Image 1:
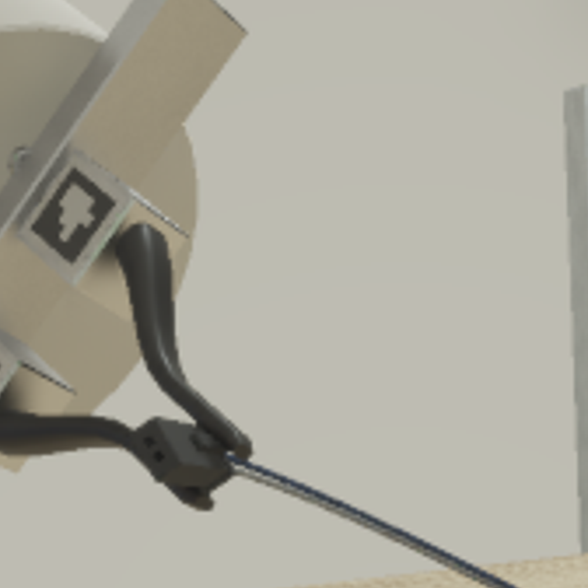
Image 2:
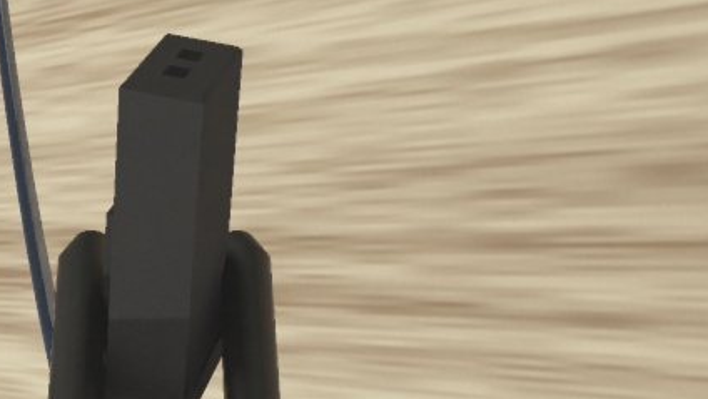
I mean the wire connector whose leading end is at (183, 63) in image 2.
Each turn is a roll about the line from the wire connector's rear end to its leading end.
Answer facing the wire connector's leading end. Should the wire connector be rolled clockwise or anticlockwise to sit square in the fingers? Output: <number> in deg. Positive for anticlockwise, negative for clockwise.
19
